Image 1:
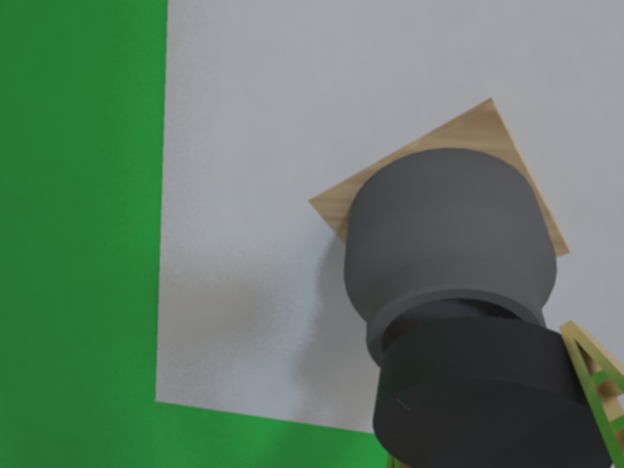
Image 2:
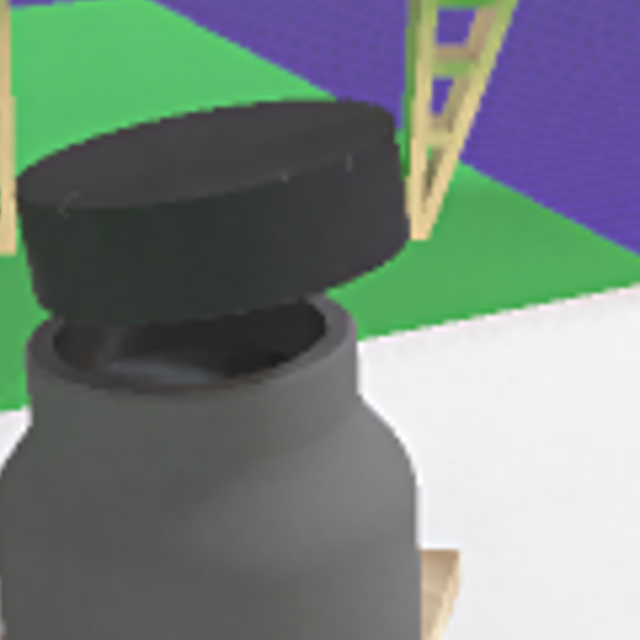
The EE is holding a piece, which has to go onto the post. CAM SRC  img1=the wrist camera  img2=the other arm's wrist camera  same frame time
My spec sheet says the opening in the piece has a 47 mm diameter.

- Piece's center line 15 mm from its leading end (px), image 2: (202, 154)
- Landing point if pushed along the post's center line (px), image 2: (227, 339)
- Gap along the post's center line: 11.2 mm
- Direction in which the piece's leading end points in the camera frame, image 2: [0.18, 0.92, 0.36]
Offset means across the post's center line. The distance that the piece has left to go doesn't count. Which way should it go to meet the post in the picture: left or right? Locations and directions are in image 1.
Left
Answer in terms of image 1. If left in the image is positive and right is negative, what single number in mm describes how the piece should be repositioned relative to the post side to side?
+6.5 mm
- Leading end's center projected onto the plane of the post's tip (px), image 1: (479, 344)
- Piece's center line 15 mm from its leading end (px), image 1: (486, 440)
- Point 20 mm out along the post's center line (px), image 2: (178, 193)
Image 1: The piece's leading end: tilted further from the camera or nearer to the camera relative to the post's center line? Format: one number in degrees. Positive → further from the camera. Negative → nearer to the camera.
0
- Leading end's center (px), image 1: (485, 382)
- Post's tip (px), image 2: (189, 331)
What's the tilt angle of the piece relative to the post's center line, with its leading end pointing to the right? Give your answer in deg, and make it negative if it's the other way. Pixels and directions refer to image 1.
+7
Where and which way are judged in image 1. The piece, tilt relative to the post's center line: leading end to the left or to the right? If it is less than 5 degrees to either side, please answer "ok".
Right
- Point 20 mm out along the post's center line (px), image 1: (462, 416)
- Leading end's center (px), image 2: (221, 262)
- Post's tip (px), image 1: (454, 346)
